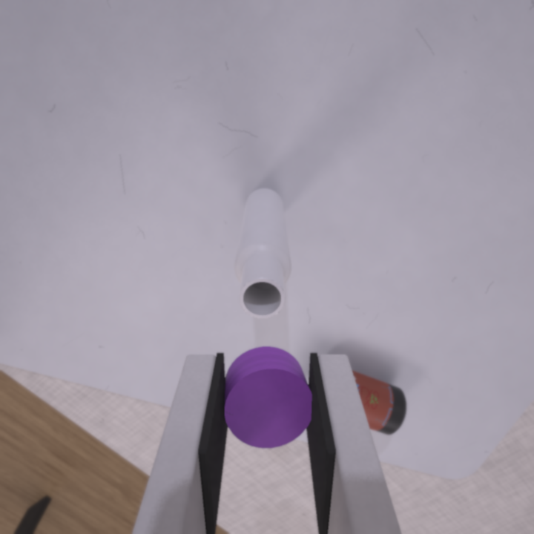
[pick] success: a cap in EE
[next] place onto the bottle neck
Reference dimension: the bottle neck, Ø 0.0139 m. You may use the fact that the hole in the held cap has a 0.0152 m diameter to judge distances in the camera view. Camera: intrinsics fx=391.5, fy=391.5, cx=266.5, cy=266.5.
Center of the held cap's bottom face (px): (264, 382)
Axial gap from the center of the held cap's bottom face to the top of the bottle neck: 26.5 mm
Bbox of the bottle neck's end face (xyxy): [238, 278, 285, 318]
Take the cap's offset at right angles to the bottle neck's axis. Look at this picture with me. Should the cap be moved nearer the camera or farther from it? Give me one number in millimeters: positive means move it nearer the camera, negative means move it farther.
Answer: +8.8 mm
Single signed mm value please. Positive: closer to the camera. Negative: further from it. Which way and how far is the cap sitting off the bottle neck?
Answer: -8.8
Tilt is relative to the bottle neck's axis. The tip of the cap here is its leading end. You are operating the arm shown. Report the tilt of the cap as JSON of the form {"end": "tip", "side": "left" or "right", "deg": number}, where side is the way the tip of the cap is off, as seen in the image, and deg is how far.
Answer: {"end": "tip", "side": "left", "deg": 6}
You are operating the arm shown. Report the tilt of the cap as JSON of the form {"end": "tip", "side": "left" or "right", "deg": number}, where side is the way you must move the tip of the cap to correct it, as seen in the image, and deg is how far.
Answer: {"end": "tip", "side": "right", "deg": 6}
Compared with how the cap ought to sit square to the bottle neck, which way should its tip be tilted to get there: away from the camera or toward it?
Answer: Toward it
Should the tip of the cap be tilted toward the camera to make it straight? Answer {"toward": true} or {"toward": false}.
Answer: {"toward": true}
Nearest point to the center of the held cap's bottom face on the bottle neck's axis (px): (260, 352)
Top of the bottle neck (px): (262, 298)
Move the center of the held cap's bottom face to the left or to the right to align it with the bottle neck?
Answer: Left
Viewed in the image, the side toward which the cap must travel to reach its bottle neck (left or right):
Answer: Left
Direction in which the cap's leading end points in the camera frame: [-0.10, -0.24, 0.97]
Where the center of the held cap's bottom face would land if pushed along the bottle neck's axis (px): (265, 324)
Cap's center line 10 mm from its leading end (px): (269, 406)
